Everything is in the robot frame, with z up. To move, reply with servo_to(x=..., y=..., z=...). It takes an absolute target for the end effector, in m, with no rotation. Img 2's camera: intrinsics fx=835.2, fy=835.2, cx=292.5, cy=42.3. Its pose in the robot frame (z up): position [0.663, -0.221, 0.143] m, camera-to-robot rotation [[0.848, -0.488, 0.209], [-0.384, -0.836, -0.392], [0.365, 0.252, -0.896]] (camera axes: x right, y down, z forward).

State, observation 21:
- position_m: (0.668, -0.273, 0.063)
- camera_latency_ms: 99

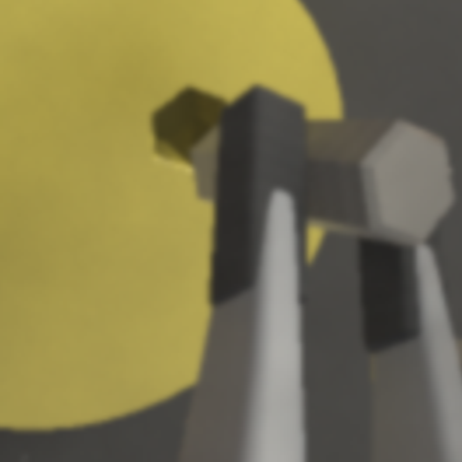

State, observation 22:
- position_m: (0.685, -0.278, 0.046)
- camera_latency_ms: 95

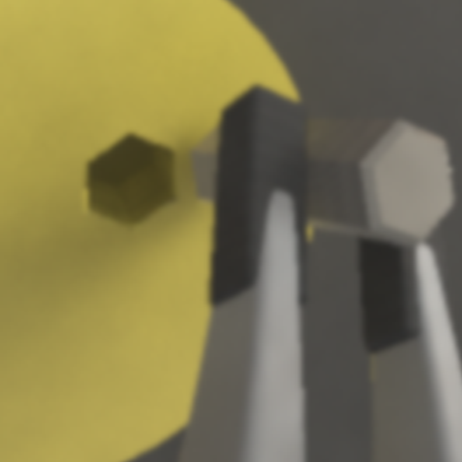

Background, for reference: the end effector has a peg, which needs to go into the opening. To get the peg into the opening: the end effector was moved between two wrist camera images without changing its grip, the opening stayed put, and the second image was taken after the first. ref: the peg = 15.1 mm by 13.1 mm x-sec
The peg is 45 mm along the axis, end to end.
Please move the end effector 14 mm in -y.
servo_to(x=0.685, y=-0.292, z=0.046)

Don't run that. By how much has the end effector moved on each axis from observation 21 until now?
(0.017, -0.005, -0.017)

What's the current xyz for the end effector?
(0.685, -0.278, 0.046)
